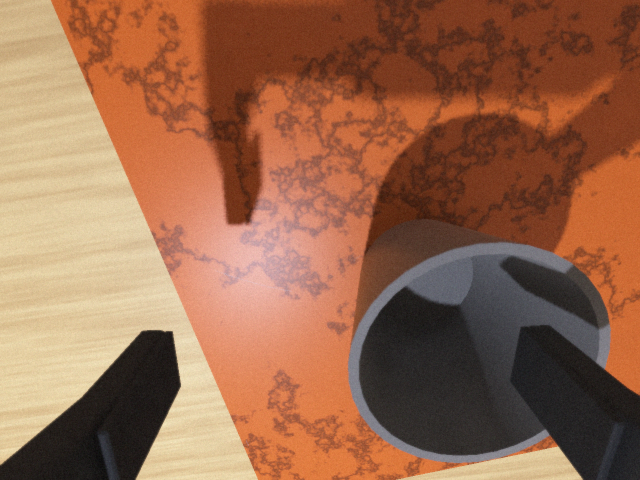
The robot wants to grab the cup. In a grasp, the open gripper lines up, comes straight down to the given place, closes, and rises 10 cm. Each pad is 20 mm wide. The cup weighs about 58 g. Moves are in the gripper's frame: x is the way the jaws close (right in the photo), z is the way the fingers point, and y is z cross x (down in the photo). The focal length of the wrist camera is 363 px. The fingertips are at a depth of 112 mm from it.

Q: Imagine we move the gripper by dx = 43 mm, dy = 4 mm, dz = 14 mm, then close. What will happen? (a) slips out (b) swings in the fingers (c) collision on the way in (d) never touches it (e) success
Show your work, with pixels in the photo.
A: Open fingertips: (318, 341) and (614, 338)
Their height above the table: 60 mm
Way in: clear.
The fingers overlap it by 11 mm from their tips.
Width at the pads: 82 mm
Once gripped, the pads press on it head-on.
Weight: about 58 g
Center of mass: (439, 306), 3 mm horizontally from the middle of where it's gripped
The pads can hold that.
Answer: e
